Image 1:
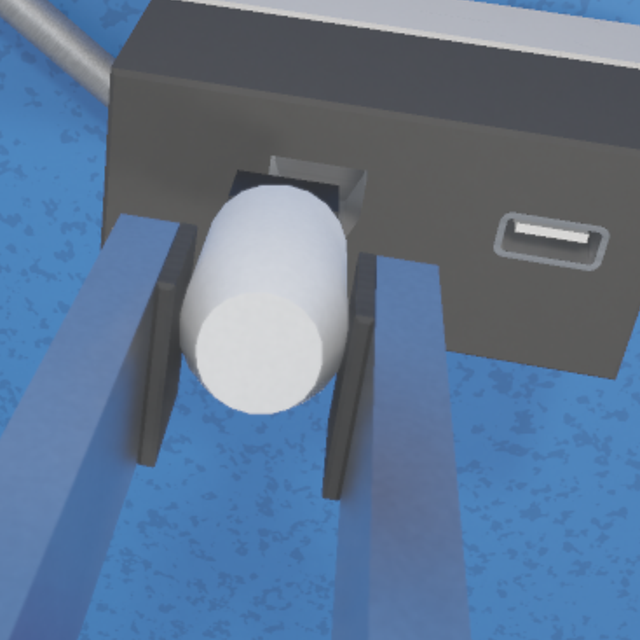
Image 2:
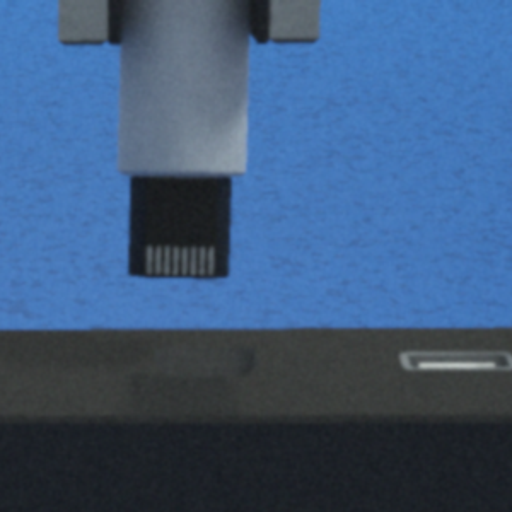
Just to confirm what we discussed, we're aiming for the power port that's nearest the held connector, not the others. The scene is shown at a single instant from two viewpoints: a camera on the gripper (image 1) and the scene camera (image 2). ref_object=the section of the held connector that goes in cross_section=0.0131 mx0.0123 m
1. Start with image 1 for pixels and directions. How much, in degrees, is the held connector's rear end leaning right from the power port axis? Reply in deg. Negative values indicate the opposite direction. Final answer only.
1
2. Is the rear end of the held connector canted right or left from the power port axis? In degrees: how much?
Right, 1 degree
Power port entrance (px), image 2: (205, 362)
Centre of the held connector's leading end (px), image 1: (281, 222)
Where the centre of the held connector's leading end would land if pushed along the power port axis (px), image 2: (177, 356)
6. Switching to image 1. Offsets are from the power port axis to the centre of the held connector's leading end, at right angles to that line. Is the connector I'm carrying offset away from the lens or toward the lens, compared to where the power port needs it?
It's offset toward the lens.
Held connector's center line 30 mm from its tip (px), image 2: (184, 43)
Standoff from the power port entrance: 11 mm
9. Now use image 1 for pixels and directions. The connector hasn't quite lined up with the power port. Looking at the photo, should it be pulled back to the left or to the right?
It should be pulled back to the right.
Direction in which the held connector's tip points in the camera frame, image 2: [-0.01, 0.99, 0.12]
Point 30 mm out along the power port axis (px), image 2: (209, 137)
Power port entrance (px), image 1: (313, 202)
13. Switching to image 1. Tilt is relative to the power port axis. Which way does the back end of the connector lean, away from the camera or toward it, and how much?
Toward the camera, 14 degrees.
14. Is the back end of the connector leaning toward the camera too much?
Yes
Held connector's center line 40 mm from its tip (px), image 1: (261, 339)
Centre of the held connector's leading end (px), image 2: (178, 276)
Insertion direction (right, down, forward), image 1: [0.16, -0.49, 0.86]
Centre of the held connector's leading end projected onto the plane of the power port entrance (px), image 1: (289, 182)
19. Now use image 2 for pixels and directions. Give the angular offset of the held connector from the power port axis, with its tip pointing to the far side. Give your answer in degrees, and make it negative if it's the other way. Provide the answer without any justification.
-14
